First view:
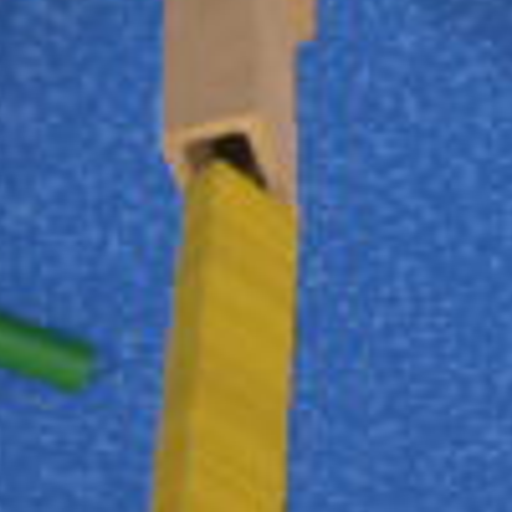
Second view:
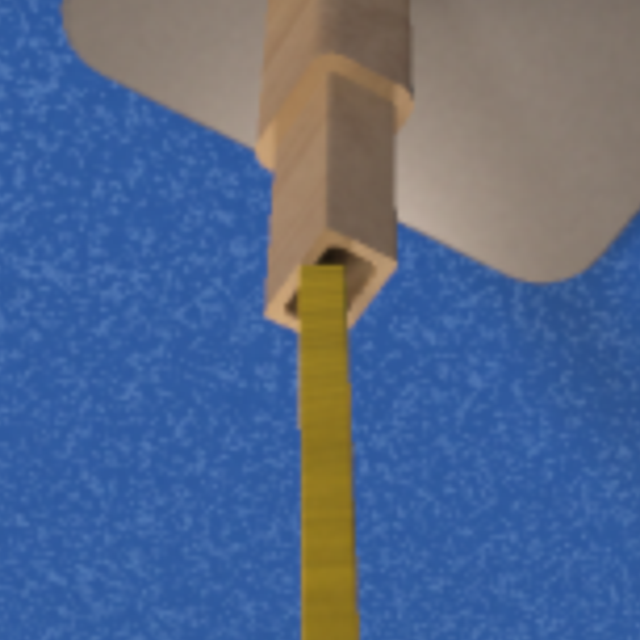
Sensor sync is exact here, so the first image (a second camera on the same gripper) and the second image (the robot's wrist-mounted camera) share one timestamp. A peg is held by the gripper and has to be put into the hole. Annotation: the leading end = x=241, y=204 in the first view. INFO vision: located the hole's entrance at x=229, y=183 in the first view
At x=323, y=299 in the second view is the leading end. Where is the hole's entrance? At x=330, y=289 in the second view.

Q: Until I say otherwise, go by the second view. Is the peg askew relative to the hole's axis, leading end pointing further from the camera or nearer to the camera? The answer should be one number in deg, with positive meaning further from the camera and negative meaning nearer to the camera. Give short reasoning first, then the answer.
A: If it were straight, the peg would be seen about 38° from end-on
It's seen about 41° from end-on
Its rear end leans 41 - 38 = 3° further from the camera, so its leading end points nearer to the camera
Final answer: -3
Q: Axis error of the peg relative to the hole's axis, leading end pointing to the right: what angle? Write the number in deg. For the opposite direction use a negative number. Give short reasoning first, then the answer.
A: Leading end at x=323, y=299
30 mm back along its center line: x=329, y=542
If it were straight, that would be at x=317, y=530
The difference has a component of 12.1 px to the right
At about 12.36 px/mm, that's 12.1 / 12.36 = 1.0 mm
Its rear end leans asin(1.0 / 30) = 2° that way, so its leading end points to the left
Final answer: -2
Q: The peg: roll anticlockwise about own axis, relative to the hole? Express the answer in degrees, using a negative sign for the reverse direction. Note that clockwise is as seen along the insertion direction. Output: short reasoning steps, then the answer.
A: Across its leading end, its midline runs from x=300, y=300 to x=346, y=299
Matched to the hole, that would run from x=303, y=291 to x=343, y=308
So it's rolled about 32° anticlockwise
Final answer: +32
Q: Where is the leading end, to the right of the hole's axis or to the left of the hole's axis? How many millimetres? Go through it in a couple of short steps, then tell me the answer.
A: Leading end at x=323, y=299, hole at x=330, y=289
Gap along the axis ≈ 2.4 mm
Pushed straight in, it lands at x=324, y=283
Its miss has a component of 6.1 px to the left
Scale that way ≈ 10.67 px/mm
Offset = 6.1 / 10.67 = 0.6 mm
Final answer: Left, 0.6 mm
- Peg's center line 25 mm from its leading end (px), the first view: x=221, y=436
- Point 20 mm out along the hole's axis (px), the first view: x=229, y=363
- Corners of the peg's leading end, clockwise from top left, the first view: x=181, y=190, x=218, y=158, x=300, y=218, x=262, y=249
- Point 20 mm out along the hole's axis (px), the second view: x=326, y=433
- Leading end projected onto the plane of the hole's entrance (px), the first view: x=240, y=184
